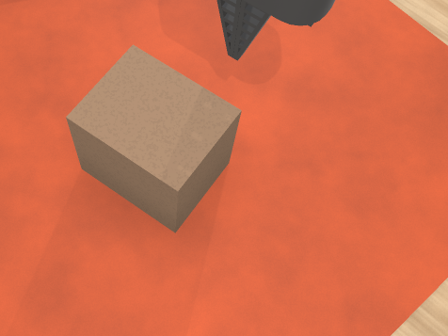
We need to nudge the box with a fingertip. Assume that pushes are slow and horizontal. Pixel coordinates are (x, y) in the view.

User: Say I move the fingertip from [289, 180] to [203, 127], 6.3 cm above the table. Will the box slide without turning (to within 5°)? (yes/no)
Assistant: no
